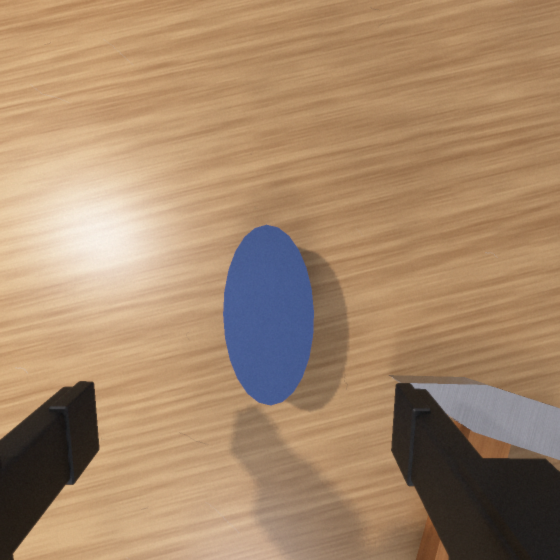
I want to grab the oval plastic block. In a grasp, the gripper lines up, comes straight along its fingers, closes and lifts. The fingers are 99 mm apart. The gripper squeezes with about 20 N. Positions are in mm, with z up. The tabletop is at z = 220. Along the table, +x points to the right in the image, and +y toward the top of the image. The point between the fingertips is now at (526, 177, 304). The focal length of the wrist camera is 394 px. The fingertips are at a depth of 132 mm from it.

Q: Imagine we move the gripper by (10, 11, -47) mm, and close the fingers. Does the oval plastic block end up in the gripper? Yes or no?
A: No

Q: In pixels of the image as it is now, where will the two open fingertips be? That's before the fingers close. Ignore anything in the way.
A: (166, 365) and (383, 366)
